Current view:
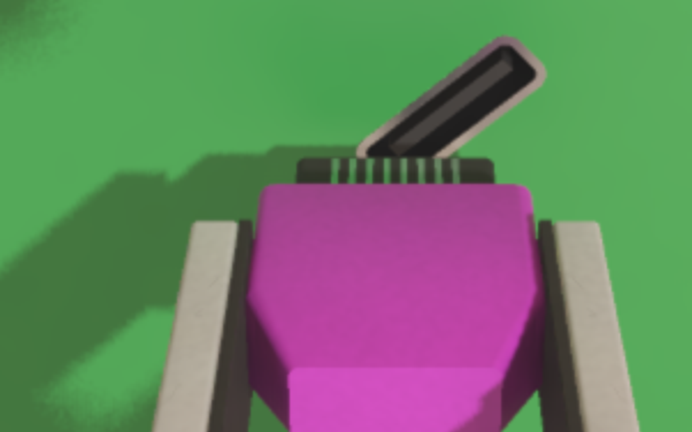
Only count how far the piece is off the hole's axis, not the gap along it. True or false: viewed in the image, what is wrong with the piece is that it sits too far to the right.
False
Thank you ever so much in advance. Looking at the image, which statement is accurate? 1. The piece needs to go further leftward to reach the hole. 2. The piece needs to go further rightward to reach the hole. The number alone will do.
2
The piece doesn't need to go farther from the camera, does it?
No, it doesn't.
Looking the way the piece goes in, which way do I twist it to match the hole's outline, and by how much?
Counterclockwise, 42.1°
